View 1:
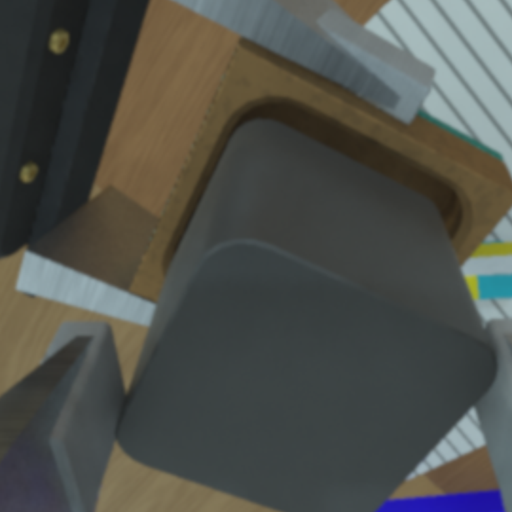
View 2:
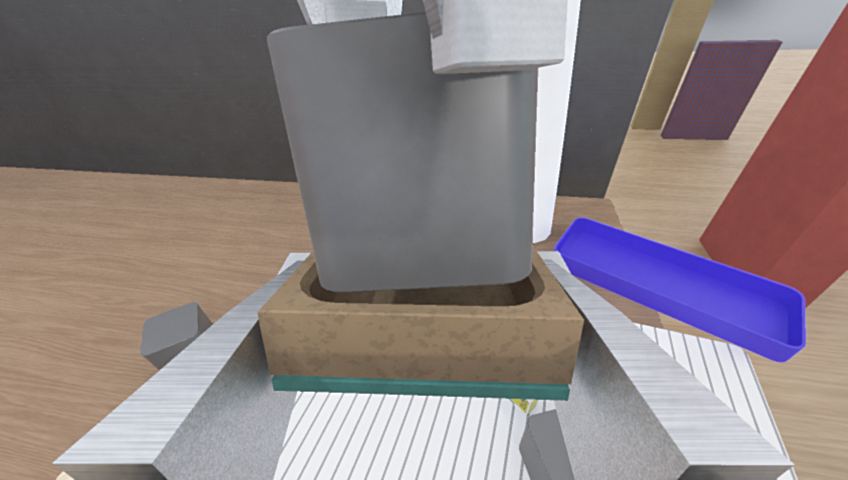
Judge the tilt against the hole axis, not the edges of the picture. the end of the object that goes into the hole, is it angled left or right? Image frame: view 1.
left

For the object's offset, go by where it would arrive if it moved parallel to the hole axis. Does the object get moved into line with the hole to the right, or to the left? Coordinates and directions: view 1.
right

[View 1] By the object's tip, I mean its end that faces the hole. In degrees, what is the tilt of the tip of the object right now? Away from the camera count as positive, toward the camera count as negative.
+4°

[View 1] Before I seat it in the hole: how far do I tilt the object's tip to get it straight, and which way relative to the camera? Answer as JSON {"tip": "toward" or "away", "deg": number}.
{"tip": "toward", "deg": 4}

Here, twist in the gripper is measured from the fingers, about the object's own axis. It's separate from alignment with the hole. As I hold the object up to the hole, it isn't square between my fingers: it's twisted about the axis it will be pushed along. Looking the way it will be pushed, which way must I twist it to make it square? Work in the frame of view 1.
Counterclockwise
